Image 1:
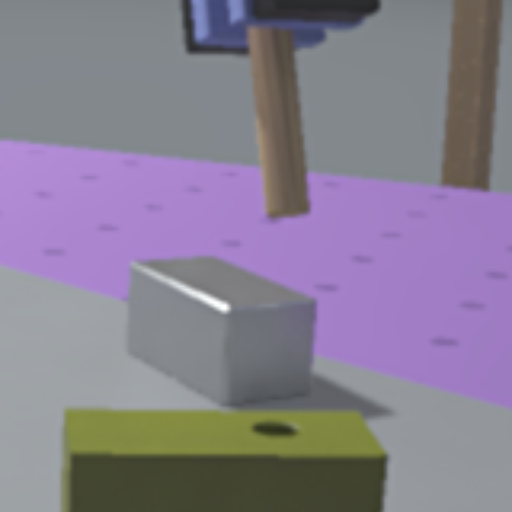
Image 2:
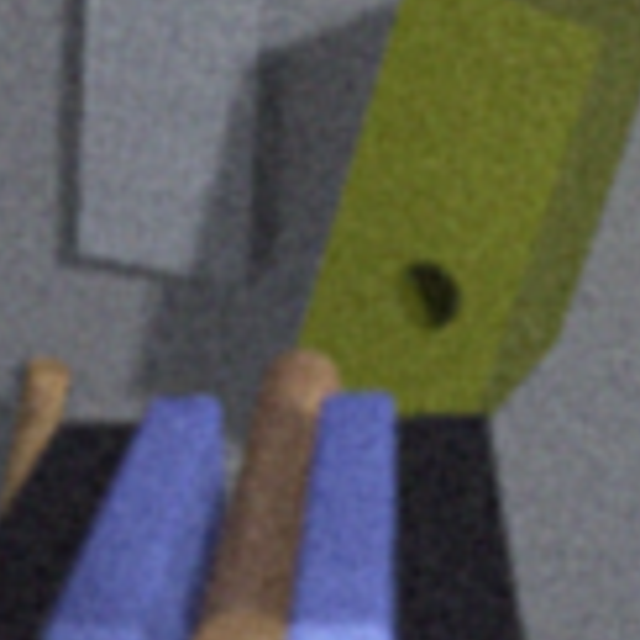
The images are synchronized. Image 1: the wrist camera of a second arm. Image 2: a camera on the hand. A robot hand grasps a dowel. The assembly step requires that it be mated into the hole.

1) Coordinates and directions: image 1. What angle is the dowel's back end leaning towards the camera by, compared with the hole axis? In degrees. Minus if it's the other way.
-17
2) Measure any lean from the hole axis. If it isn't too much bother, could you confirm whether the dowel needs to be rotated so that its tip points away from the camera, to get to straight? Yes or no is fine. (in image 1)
Yes
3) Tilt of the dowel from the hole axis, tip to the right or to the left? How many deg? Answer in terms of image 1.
Right, 9 degrees
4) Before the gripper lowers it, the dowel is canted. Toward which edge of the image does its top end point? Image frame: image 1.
Left
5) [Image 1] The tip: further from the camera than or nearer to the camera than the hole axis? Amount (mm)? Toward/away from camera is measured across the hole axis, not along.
0 mm
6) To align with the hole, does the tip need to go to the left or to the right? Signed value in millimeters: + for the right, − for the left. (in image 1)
0
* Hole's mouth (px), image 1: [276, 429]
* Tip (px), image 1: [288, 215]
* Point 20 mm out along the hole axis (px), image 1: [285, 305]
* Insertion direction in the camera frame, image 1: [-0.04, 0.99, 0.17]
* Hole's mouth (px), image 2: [425, 297]
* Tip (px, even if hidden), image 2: [300, 386]
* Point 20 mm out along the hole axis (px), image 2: [359, 348]
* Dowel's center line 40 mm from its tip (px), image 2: [263, 586]
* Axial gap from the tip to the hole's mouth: 34 mm
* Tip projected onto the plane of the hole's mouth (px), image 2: [424, 291]
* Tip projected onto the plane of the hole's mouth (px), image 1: [273, 429]
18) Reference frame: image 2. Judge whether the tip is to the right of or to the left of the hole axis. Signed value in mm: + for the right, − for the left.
0
